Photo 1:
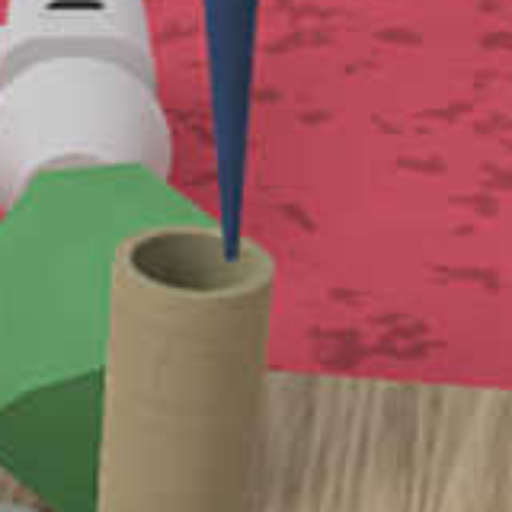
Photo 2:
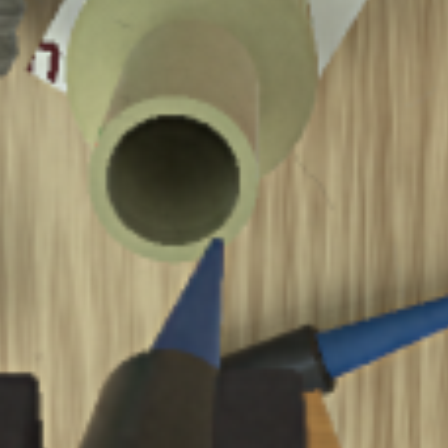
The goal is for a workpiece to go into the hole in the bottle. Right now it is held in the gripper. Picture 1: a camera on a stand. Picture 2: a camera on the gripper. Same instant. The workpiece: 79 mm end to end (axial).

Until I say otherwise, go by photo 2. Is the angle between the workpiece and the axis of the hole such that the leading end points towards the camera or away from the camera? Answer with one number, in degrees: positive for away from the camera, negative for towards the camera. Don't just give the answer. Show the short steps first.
Leading end at (217,244)
30 mm back along its center line: (185,355)
If it were straight, that would be at (208,350)
The difference has a component of 8.1 px away from the camera
At about 10.93 px/mm, that's 8.1 / 10.93 = 0.7 mm
Its rear end leans asin(0.7 / 30) = 1° that way, so its leading end points towards the camera
=> -1
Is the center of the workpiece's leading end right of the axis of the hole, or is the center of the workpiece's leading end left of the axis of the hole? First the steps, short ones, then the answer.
Leading end at (217,244), hole at (173,181)
Gap along the axis ≈ 3.7 mm
Pushed straight in, it lands at (218,233)
Its miss has a component of 51.0 px right
Scale that way ≈ 9.65 px/mm
Offset = 51.0 / 9.65 = 5.3 mm
=> Right
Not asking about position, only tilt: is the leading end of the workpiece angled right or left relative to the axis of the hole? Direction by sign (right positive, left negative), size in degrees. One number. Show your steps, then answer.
Leading end at (217,244)
30 mm back along its center line: (185,355)
If it were straight, that would be at (208,350)
The difference has a component of 22.7 px left
At about 11.62 px/mm, that's 22.7 / 11.62 = 2.0 mm
Its rear end leans asin(2.0 / 30) = 4° that way, so its leading end points right
=> +4
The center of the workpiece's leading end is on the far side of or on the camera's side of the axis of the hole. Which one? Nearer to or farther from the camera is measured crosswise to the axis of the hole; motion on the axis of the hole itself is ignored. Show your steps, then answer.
Photo 2: leading end at (217,244), hole at (173,181)
Photo 1: leading end at (231,258), hole at (193,261)
Let g be the gap along the axis, d the offset away from photo 2's camera, and s the offset to the right in photo 2
s ≈ 5.3 mm
In photo 2 it looks 5.5 mm out along the axis: 0.27 g + 0.96 d - 0.05 s = 5.5
In photo 1 it looks 0.6 mm out along the axis: 0.89 g - 0.43 d - 0.1 s = 0.6
Solving: g = 3.7 mm, d = 5.0 mm
=> Far side
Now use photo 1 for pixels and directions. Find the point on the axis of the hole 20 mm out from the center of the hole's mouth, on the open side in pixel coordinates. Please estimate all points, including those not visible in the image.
(205,94)
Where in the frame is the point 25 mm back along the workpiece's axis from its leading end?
(230,43)
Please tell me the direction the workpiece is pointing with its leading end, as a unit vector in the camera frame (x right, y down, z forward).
[0.03, 0.95, 0.31]
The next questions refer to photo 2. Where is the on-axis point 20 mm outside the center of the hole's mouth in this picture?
(162,239)
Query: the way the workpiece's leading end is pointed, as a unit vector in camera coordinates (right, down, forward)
[0.08, -0.36, 0.93]
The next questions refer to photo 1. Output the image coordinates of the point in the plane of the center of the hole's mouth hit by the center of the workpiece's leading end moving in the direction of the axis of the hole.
(228,289)
